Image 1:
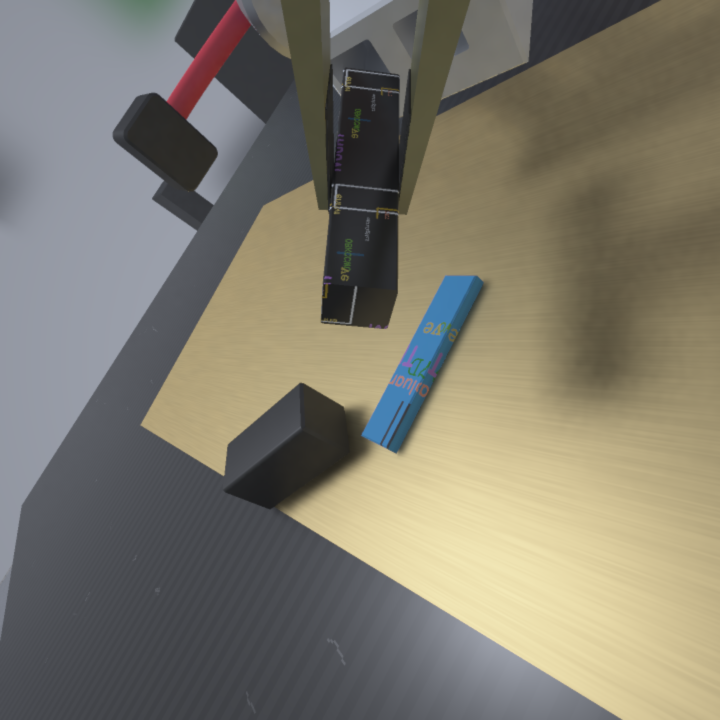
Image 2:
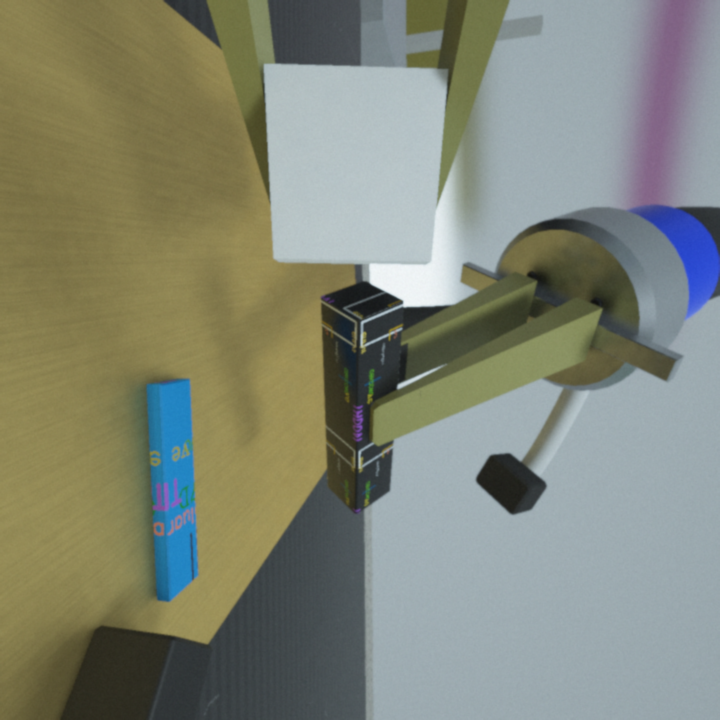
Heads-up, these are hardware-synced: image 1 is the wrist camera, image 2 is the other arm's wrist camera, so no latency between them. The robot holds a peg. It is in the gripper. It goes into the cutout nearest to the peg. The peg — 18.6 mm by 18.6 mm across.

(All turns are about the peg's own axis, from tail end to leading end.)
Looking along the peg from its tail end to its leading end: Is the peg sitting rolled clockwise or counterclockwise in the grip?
Clockwise

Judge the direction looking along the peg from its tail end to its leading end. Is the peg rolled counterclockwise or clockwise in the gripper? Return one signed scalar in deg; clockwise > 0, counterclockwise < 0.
+4
